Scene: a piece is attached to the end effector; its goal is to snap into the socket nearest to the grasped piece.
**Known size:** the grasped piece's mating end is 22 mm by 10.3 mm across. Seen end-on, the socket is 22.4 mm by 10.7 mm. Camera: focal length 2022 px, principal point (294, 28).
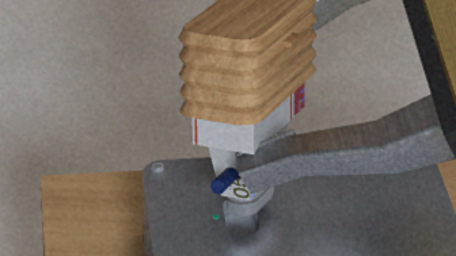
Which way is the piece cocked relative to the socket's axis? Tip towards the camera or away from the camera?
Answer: towards
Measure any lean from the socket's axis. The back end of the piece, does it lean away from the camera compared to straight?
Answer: Yes
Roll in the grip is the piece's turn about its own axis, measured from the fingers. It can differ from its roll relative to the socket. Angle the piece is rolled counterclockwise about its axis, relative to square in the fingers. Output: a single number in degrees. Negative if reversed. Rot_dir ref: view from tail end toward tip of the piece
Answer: -31
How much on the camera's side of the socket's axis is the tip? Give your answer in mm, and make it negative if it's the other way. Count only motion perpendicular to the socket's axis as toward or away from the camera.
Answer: -0.5
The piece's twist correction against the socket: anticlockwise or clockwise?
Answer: The twist correction is anticlockwise.
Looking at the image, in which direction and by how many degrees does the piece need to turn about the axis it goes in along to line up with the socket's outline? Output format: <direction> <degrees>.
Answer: counterclockwise 31
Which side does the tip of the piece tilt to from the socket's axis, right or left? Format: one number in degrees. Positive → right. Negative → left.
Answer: +1
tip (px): (250, 202)
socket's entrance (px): (240, 215)
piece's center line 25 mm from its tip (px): (249, 132)
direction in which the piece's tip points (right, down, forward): [0.00, 0.94, 0.35]
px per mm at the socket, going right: 3.1
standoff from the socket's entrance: 4.8 mm
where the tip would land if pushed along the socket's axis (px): (249, 215)
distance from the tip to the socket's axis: 3.0 mm
